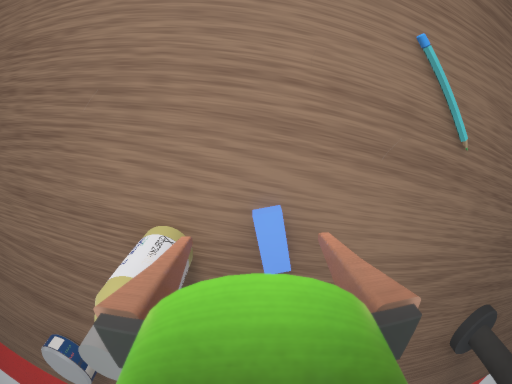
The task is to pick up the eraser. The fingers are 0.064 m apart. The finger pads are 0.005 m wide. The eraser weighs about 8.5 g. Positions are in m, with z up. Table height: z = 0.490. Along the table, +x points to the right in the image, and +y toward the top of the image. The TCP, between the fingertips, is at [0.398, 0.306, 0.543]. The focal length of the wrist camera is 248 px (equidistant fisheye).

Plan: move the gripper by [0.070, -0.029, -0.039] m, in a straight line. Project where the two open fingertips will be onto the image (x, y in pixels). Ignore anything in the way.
[309, 249] and [388, 242]

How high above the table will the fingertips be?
0.014 m

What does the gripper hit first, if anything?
Nothing
